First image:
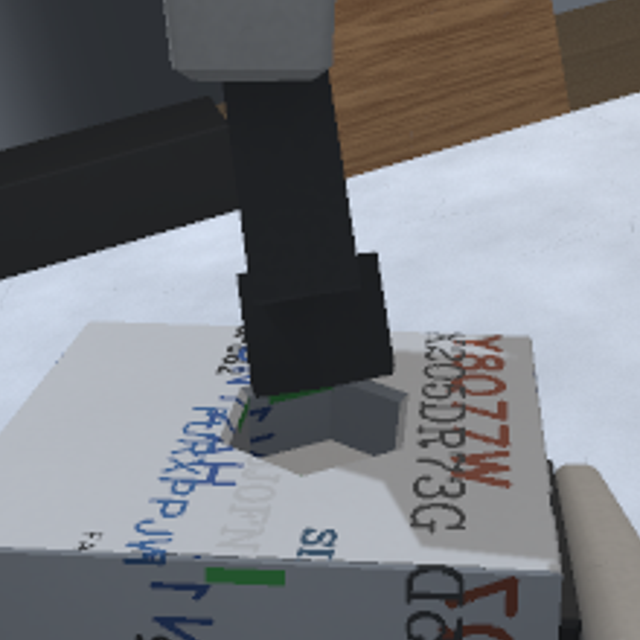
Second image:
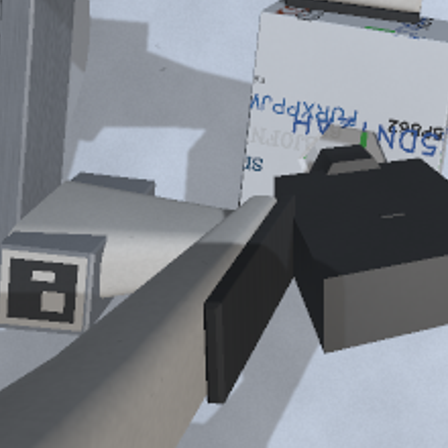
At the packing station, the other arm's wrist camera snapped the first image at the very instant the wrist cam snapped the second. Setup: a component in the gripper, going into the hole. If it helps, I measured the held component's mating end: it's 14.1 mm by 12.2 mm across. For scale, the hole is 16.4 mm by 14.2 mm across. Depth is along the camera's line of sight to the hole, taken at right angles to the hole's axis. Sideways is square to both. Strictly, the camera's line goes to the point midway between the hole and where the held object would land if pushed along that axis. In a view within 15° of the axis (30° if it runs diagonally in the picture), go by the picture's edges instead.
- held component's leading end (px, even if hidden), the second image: [340, 178]
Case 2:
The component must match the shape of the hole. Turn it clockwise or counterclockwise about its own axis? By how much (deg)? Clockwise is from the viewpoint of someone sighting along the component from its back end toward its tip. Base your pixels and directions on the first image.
clockwise, 8 degrees
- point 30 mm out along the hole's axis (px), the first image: [313, 85]
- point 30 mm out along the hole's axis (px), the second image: [294, 256]
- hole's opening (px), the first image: [317, 416]
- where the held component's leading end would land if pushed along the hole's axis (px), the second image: [344, 171]
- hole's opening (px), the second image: [345, 167]
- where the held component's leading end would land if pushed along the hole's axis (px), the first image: [326, 416]
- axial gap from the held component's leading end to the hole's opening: 3 mm
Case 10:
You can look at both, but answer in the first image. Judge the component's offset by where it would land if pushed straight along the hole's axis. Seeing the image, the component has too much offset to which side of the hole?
The right
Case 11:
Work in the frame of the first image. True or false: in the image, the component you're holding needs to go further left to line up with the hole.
True
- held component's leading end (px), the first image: [326, 384]
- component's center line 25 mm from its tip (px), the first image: [286, 109]
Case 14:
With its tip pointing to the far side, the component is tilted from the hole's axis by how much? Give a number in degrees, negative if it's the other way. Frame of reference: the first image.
-27
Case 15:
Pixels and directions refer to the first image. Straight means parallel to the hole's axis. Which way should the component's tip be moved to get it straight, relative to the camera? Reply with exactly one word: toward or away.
away
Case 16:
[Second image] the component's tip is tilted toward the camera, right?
no
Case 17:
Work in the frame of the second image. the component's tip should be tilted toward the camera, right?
yes
